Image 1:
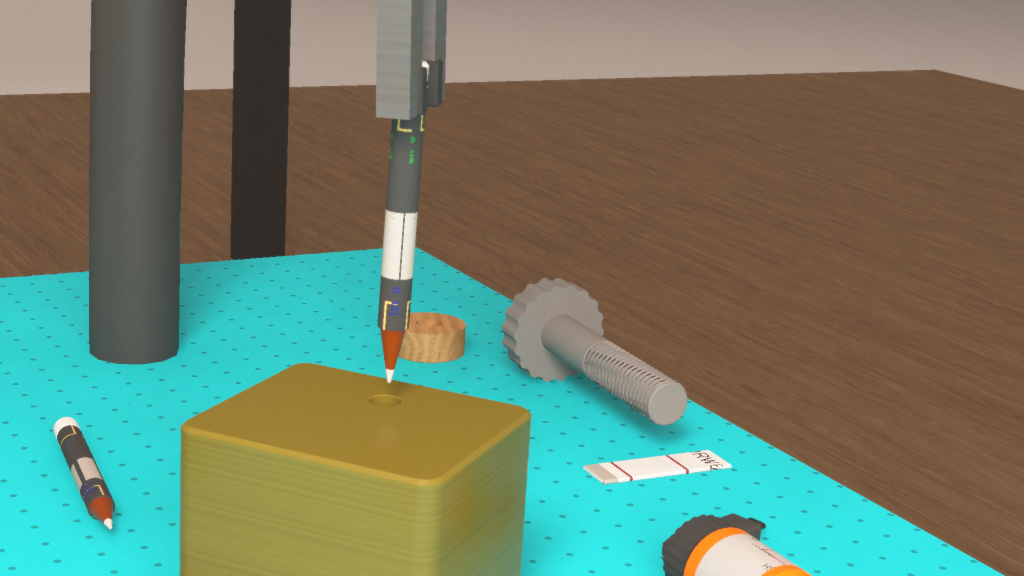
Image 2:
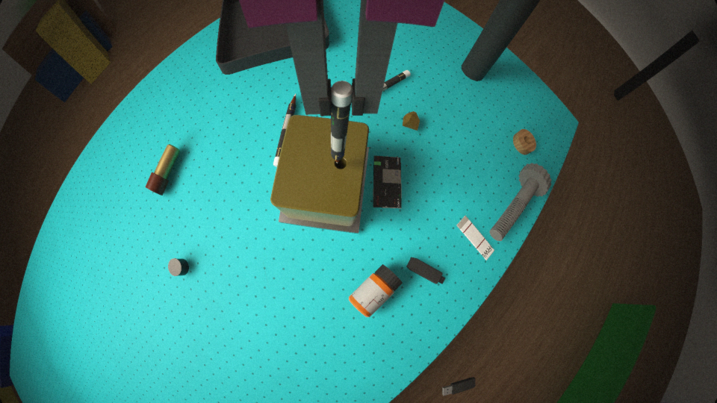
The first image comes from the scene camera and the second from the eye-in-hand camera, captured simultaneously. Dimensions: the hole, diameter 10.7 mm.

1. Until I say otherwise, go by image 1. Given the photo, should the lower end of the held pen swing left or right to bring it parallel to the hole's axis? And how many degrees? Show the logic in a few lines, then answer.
Lower end at (389, 382)
50 mm back along its center line: (400, 231)
If it were straight, that would be at (395, 231)
The difference has a component of 4.6 px right
At about 3.19 px/mm, that's 4.6 / 3.19 = 1.4 mm
Its tail end leans asin(1.4 / 50) = 2° that way, so its lower end points left
Answer: right, 2°
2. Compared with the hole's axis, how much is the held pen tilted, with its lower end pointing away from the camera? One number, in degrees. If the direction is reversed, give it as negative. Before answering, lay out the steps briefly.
Lower end at (389, 382)
50 mm back along its center line: (400, 231)
If it were straight, that would be at (395, 231)
The difference has a component of 0.5 px away from the camera
At about 0.77 px/mm, that's 0.5 / 0.77 = 0.6 mm
Its tail end leans asin(0.6 / 50) = 1° that way, so its lower end points toward the camera
Answer: -1
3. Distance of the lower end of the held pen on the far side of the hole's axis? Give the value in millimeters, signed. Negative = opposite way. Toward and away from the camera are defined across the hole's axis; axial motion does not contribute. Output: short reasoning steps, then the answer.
Image 1: lower end at (389, 382), hole at (385, 400)
Image 2: lower end at (337, 162), hole at (340, 163)
Let g be the gap along the axis, d the offset away from image 1's camera, and s the offset to the right in image 1
s ≈ 1.0 mm
In image 1 it looks 5.9 mm out along the axis: 0.94 g + 0.34 d = 5.9
In image 2 it looks -2.9 mm across the axis (right is positive): 0.94 d + 0.35 s = -2.9
Solving: g = 7.5 mm, d = -3.5 mm
Answer: -3.5
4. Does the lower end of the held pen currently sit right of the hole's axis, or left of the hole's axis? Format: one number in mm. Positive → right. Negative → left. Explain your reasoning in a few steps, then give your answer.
Lower end at (389, 382), hole at (385, 400)
Gap along the axis ≈ 7.5 mm
Pushed straight in, it lands at (388, 404)
Its miss has a component of 3.2 px right
Scale that way ≈ 3.09 px/mm
Offset = 3.2 / 3.09 = 1.0 mm
Answer: 1.0
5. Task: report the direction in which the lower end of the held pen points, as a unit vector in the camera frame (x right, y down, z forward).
[-0.09, 0.96, 0.26]
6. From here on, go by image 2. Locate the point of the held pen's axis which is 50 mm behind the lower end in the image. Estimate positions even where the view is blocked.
(338, 136)
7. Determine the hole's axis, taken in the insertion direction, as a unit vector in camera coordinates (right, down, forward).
[-0.08, 0.21, 0.97]
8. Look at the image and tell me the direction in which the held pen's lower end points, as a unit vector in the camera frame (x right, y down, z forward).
[-0.10, 0.19, 0.98]
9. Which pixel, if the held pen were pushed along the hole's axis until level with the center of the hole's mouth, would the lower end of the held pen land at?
(337, 165)
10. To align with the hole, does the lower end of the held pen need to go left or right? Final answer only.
right
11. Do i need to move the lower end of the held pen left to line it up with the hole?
no
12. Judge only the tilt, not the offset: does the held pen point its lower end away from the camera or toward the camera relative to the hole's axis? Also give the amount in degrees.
away, 1°
